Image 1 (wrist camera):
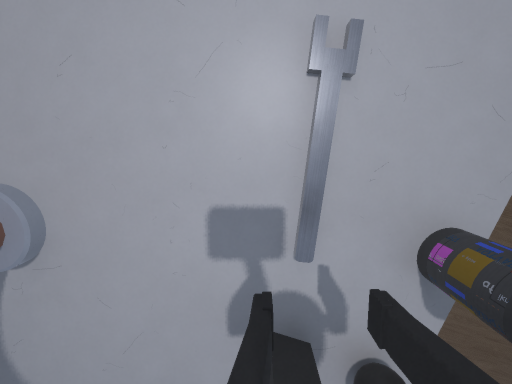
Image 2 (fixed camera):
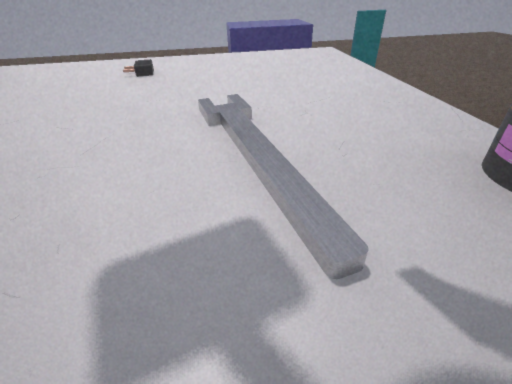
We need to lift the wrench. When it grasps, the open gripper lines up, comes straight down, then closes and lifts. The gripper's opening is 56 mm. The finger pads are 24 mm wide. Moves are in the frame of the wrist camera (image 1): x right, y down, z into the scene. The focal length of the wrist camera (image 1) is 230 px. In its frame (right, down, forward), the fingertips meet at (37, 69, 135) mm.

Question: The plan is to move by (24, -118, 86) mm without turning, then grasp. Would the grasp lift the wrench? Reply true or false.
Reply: true

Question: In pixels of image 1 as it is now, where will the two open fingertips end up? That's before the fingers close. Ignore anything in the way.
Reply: (290, 142) and (349, 140)

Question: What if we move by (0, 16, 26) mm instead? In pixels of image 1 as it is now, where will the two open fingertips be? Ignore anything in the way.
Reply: (269, 315) and (349, 313)

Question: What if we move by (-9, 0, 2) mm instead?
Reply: (256, 309) and (350, 307)

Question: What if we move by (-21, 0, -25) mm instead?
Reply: (232, 338) and (349, 335)

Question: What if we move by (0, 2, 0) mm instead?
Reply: (271, 314) and (367, 312)

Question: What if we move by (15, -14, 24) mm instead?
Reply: (291, 273) and (373, 271)

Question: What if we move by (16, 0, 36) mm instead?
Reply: (289, 286) and (365, 284)
